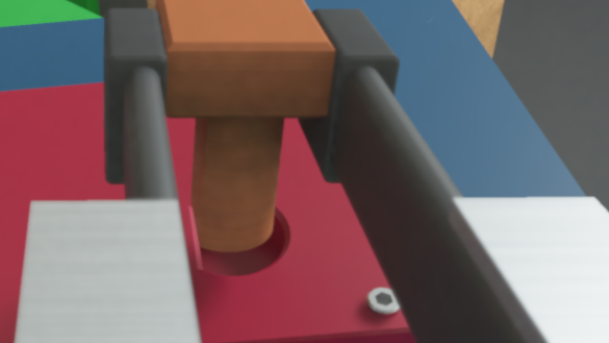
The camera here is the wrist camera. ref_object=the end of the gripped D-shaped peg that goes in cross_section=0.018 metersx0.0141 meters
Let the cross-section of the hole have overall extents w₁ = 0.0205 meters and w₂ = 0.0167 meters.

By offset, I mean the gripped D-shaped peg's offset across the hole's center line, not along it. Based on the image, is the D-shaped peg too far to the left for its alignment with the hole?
Yes
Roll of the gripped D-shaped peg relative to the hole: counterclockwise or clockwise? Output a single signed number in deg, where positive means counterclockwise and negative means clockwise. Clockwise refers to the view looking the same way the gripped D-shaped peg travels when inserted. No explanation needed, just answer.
0.0
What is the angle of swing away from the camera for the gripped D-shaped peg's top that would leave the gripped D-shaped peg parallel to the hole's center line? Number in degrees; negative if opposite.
-10.1
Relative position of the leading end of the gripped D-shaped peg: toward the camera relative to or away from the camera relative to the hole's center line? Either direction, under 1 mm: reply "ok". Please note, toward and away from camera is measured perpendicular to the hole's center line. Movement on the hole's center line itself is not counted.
toward
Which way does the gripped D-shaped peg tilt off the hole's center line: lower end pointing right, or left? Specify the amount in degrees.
left, 4.6°
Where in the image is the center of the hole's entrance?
(231, 232)
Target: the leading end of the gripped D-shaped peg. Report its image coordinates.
(222, 221)
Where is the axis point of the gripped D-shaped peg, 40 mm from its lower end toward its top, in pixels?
(238, 16)
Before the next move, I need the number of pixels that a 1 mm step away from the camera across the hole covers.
3.8
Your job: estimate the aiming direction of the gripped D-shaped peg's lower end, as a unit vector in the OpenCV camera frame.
[-0.01, 0.89, 0.45]
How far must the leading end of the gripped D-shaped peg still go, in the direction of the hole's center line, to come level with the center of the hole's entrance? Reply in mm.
8.2 mm
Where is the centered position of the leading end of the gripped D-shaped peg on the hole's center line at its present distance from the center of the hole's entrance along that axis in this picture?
(230, 200)
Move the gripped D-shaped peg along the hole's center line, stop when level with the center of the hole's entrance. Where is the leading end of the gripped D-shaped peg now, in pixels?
(223, 253)
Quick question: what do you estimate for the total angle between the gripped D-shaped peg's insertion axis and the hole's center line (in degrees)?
11.1°
